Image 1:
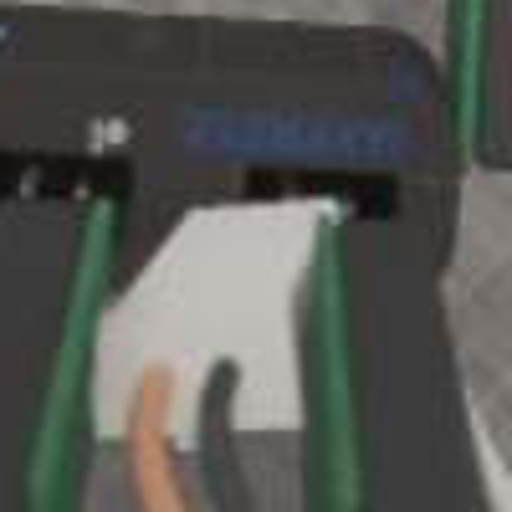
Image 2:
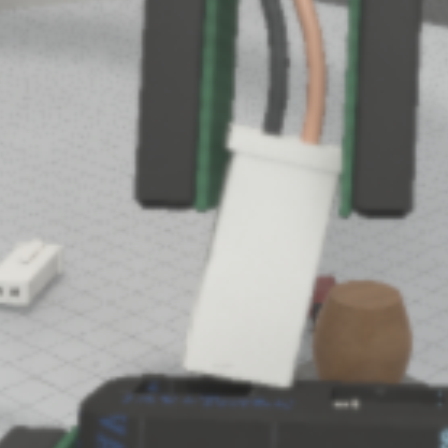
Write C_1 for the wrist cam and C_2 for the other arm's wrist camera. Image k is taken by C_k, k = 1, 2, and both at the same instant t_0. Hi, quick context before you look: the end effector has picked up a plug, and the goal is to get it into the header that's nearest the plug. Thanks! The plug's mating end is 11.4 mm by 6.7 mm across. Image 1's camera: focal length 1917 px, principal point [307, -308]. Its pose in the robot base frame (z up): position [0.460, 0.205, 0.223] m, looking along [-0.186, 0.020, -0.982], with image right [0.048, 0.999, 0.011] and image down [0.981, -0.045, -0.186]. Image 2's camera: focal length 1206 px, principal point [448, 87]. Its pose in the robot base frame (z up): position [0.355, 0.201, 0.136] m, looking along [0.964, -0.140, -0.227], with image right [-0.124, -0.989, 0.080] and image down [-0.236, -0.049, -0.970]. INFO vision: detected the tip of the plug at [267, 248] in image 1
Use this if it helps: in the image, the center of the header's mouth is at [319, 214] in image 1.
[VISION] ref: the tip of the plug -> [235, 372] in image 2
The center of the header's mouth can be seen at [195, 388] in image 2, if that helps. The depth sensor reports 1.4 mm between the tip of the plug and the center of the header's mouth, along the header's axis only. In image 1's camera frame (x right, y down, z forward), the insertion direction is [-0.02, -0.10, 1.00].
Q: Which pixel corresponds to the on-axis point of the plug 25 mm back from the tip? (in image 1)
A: [193, 371]

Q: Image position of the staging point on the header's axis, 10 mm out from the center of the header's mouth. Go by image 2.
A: [200, 291]

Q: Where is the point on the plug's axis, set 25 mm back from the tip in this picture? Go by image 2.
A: [289, 143]

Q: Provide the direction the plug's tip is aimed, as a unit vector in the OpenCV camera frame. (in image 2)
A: [-0.23, 0.97, 0.01]

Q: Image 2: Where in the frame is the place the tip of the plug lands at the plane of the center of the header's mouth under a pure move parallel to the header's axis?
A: [234, 385]

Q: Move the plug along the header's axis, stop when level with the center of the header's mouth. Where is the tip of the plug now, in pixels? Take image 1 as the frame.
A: [267, 241]

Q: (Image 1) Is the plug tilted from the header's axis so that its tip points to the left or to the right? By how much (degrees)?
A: Right, 10°

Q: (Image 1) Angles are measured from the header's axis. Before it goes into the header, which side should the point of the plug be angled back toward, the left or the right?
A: It should be angled back toward the left.

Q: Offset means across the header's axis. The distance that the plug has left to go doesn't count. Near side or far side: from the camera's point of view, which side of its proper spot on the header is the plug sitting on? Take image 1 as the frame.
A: Far side

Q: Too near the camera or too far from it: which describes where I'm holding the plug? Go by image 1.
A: Too far from it.

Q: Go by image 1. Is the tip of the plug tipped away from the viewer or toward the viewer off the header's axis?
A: Away

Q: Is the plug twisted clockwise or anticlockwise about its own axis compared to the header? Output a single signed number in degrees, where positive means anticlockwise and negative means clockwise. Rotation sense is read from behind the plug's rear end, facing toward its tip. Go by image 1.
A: 12

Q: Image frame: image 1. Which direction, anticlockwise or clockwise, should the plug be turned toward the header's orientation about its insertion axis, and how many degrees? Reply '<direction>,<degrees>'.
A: clockwise,12

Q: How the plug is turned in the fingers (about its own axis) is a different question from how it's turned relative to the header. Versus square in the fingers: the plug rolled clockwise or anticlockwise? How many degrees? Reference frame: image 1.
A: Anticlockwise, 11°
